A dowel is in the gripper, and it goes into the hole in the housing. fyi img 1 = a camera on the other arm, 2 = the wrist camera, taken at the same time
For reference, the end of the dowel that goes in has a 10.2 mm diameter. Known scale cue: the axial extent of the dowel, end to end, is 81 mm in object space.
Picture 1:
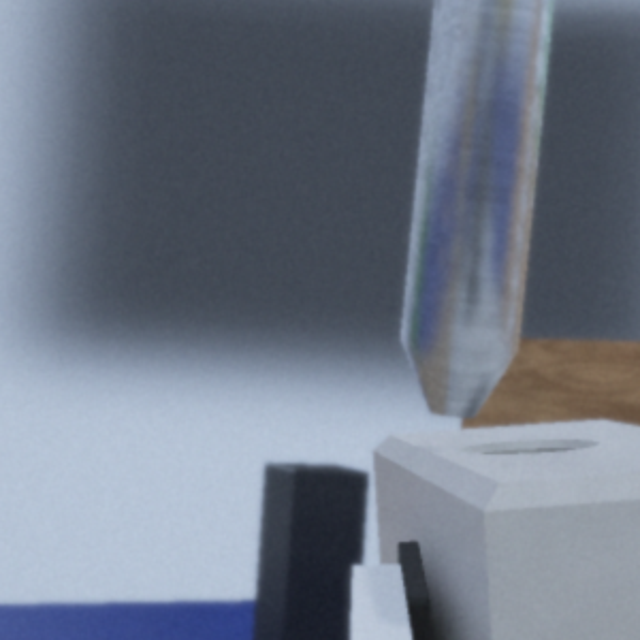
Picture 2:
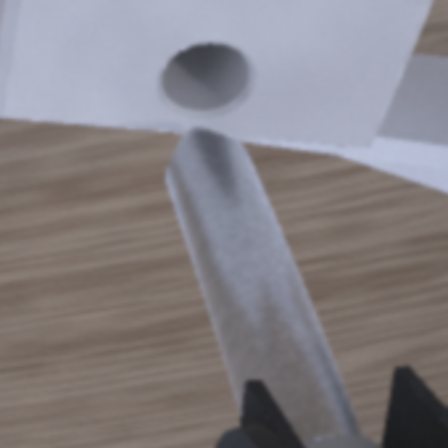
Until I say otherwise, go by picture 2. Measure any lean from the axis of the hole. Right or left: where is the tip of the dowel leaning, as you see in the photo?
left
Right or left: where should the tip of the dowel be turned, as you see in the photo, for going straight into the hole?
right
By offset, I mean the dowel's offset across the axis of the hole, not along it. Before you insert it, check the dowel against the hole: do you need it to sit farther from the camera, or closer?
Closer
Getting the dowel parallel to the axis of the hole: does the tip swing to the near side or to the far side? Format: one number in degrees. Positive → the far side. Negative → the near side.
-7
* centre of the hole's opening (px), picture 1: (528, 446)
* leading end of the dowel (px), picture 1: (452, 414)
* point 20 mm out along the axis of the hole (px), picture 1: (513, 218)
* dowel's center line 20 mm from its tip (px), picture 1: (475, 185)
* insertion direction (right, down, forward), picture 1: [0.06, 1.00, -0.03]
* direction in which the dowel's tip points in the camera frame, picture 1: [-0.10, 0.99, 0.03]
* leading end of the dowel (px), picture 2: (196, 139)
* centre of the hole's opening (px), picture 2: (206, 81)
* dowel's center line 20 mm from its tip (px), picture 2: (237, 248)
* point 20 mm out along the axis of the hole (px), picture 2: (231, 205)
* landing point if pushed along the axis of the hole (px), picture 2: (192, 121)
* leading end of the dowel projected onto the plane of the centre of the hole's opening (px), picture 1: (454, 451)
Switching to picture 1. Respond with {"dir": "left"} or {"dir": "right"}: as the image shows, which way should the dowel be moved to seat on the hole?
{"dir": "right"}
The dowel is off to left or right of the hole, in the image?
Left
